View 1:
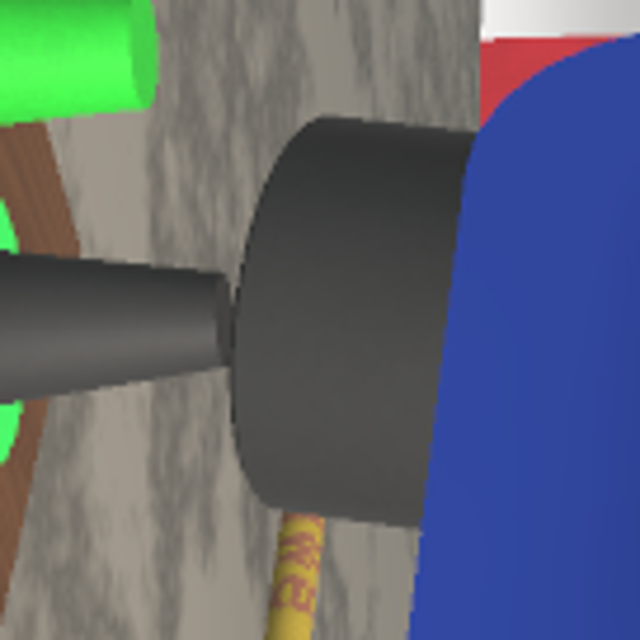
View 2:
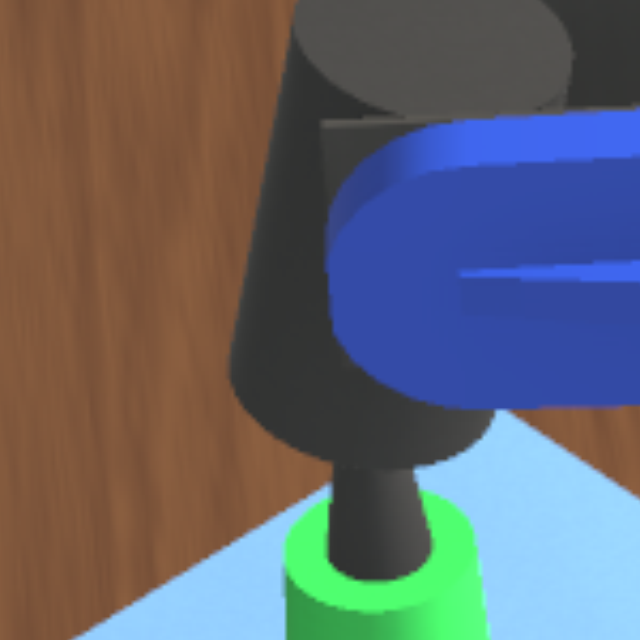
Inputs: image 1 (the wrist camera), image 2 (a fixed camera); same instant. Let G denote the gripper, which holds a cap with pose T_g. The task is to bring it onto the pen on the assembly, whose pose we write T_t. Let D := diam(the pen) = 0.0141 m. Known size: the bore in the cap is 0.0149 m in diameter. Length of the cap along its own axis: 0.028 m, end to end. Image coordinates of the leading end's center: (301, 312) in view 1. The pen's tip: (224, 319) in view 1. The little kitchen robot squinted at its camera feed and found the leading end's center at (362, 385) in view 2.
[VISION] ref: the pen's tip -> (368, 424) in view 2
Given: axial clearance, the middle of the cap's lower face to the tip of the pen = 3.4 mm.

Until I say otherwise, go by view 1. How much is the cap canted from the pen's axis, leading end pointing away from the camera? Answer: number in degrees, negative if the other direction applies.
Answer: 10

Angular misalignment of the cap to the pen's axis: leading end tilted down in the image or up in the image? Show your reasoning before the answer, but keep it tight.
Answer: Leading end at (301, 312)
10 mm back along its center line: (519, 339)
If it were straight, that would be at (527, 304)
The difference has a component of 34.1 px down in the image
At about 22.78 px/mm, that's 34.1 / 22.78 = 1.5 mm
Its back end leans asin(1.5 / 10) = 9° that way, so its leading end points up in the image
Answer: up
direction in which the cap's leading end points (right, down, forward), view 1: [-0.98, -0.11, 0.18]
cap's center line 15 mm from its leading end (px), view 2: (399, 202)
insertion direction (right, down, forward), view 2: [0.06, 0.80, 0.59]
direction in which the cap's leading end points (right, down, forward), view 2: [-0.16, 0.79, 0.59]
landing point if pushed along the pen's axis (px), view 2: (365, 425)
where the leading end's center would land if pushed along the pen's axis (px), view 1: (224, 314)
